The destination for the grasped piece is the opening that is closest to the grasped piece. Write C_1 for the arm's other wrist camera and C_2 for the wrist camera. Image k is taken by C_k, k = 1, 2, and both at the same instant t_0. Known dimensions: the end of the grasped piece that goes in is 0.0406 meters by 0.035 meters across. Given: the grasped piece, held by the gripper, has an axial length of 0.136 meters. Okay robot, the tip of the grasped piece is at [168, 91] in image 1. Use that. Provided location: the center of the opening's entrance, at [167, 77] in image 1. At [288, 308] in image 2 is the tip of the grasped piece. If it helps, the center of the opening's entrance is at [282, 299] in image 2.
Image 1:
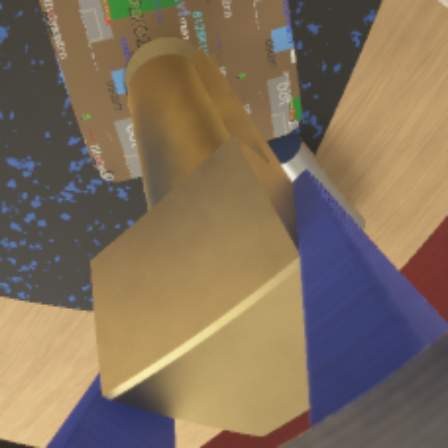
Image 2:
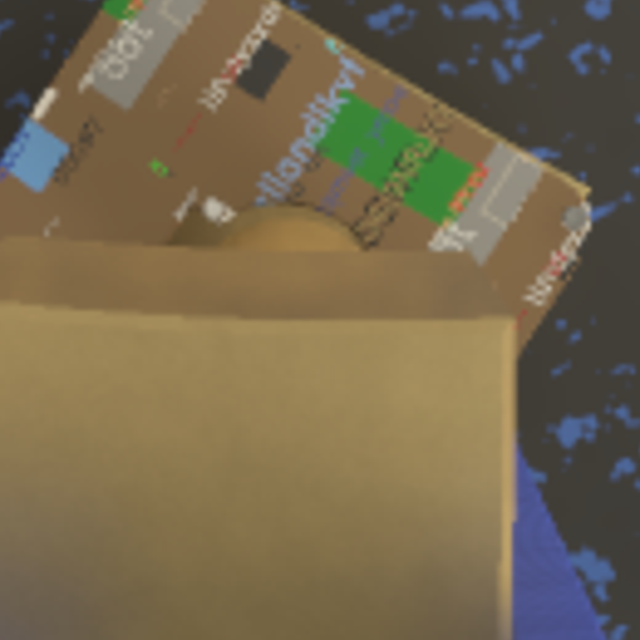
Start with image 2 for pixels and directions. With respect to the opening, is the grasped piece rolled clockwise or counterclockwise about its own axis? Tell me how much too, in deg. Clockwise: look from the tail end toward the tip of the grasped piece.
32° counterclockwise
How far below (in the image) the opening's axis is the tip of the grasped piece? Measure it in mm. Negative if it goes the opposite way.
-0.1
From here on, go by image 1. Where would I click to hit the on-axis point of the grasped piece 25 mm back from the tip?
[178, 119]
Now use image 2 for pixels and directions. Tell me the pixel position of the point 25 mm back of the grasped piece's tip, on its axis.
[279, 335]
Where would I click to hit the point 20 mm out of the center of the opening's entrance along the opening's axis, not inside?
[274, 318]
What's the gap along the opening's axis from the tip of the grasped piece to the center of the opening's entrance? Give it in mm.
10.9 mm
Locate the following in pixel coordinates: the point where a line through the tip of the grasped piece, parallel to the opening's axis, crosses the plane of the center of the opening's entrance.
[291, 298]
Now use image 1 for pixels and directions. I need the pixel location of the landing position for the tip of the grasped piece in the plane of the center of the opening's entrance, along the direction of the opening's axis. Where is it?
[164, 80]
